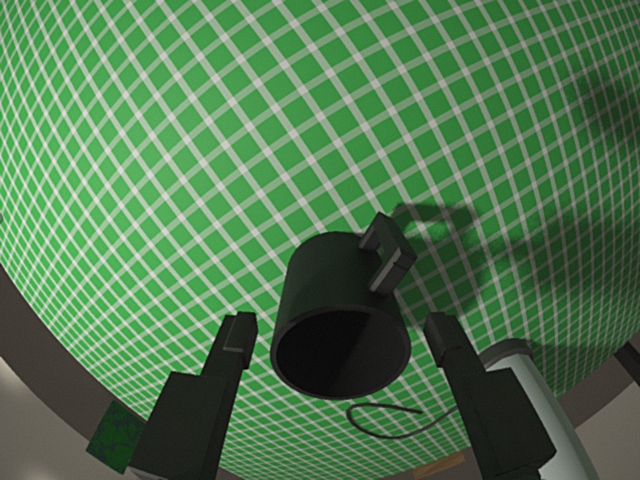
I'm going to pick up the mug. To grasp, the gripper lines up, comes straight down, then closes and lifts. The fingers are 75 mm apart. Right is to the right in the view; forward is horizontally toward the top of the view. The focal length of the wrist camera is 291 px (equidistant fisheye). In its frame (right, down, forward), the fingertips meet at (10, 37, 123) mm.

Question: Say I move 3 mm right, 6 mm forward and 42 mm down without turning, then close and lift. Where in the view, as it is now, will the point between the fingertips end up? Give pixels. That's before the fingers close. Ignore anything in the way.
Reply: (343, 266)

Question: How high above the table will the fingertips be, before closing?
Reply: 57 mm

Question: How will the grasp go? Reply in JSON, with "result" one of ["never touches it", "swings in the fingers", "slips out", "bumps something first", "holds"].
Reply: {"result": "holds"}
